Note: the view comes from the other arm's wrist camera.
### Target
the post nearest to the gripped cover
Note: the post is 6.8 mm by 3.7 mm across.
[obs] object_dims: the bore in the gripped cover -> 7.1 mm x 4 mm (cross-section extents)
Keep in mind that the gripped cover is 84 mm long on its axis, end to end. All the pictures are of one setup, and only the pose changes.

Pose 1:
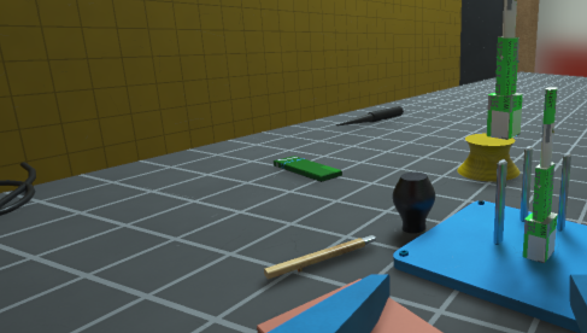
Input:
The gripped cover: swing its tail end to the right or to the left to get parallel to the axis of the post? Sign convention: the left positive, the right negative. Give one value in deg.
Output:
0
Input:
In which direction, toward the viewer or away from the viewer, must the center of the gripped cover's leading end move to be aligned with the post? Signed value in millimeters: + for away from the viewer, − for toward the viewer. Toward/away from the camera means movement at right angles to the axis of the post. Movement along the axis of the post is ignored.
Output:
0.0
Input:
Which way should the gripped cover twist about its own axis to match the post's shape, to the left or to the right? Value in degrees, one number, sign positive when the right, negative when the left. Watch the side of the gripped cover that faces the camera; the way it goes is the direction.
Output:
0
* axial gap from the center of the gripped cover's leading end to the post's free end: 13.3 mm

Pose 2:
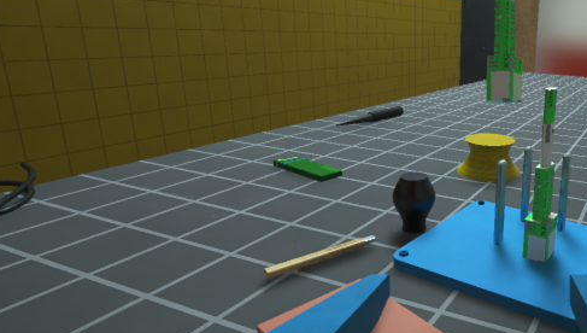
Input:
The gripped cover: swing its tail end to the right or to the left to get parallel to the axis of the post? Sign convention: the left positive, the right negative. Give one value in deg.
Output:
-2
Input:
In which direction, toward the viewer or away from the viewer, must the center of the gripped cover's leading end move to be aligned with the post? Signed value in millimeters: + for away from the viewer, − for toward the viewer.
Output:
7.1
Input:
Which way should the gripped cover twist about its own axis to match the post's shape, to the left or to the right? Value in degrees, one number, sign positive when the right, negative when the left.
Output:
-1
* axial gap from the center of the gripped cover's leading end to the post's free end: 31.1 mm

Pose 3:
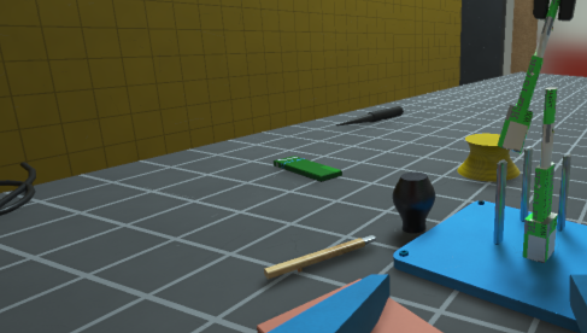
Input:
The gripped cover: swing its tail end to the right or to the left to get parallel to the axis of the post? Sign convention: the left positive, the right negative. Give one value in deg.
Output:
14
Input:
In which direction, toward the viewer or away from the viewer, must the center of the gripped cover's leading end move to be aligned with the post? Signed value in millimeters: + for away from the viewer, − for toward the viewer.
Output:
1.8
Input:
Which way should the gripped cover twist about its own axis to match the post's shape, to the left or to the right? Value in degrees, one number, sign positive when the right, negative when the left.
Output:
-20
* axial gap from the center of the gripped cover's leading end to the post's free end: 6.6 mm

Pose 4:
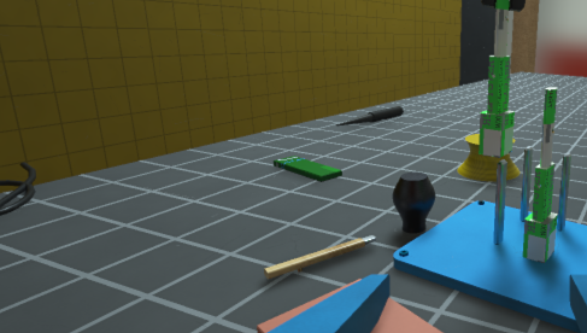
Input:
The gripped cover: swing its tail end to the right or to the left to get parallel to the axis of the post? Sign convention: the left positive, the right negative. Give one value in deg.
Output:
0
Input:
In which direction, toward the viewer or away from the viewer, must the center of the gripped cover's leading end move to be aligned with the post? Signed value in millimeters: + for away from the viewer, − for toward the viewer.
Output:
1.5
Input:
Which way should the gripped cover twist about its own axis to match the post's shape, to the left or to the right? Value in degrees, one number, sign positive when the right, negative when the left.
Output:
-1
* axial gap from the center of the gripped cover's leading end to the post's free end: 4.7 mm

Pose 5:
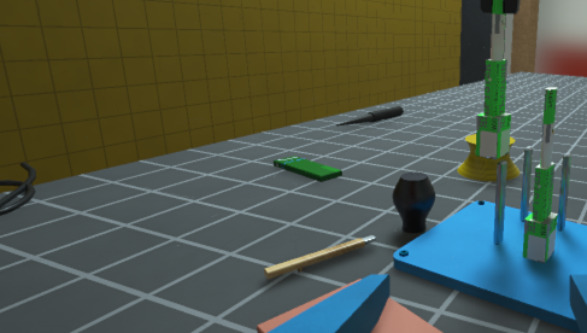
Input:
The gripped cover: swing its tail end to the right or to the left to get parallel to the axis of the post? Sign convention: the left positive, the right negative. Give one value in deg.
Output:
0
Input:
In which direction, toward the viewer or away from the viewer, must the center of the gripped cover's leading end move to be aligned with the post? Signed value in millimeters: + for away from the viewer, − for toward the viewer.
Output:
-2.6
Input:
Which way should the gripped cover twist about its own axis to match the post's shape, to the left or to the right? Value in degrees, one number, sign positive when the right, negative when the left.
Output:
0
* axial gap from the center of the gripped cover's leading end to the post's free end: 2.6 mm

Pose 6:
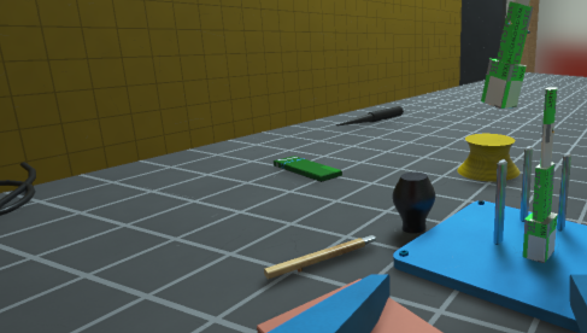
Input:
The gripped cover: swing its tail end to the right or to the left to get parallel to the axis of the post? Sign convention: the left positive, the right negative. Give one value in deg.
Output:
10
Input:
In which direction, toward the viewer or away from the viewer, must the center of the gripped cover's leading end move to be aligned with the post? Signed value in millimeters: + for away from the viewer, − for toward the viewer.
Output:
2.2
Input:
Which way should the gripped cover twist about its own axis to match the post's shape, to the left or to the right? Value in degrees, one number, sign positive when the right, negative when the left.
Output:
8
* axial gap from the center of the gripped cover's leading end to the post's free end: 28.8 mm

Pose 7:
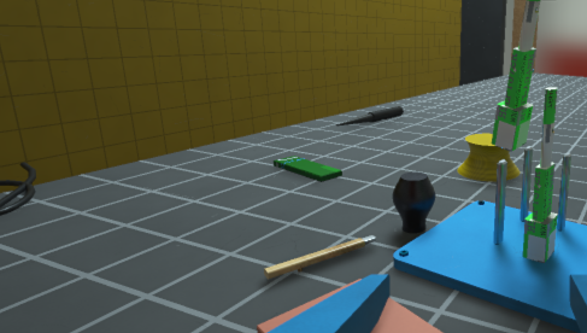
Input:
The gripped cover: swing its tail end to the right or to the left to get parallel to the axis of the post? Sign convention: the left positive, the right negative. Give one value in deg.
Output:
6
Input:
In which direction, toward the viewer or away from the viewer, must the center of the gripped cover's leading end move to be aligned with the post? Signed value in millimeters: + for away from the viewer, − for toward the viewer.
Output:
2.4
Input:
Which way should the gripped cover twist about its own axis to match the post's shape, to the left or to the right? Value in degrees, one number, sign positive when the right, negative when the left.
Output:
4
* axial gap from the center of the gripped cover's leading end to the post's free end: 9.8 mm

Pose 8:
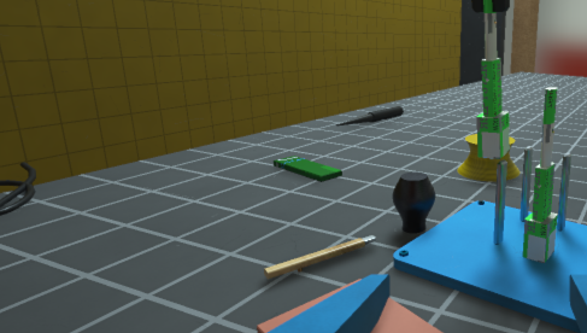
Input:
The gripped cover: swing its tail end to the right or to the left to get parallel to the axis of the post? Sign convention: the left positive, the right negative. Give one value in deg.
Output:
-4
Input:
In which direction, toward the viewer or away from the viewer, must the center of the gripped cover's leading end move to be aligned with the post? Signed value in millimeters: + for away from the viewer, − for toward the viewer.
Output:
-1.8
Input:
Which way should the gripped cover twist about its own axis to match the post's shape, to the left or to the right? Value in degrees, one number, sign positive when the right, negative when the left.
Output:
-7
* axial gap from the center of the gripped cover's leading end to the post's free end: 3.1 mm
